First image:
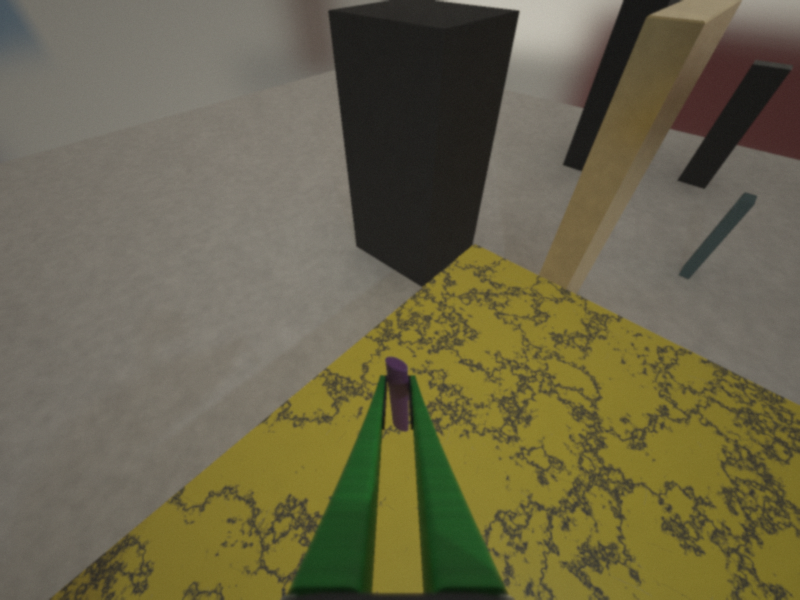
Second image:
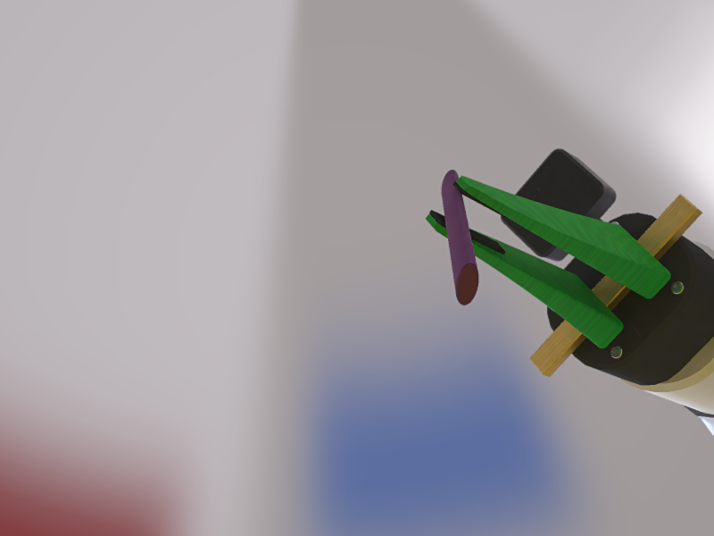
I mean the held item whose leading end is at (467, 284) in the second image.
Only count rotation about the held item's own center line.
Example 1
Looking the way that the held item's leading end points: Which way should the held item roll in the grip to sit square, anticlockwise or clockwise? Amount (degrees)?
31° anticlockwise
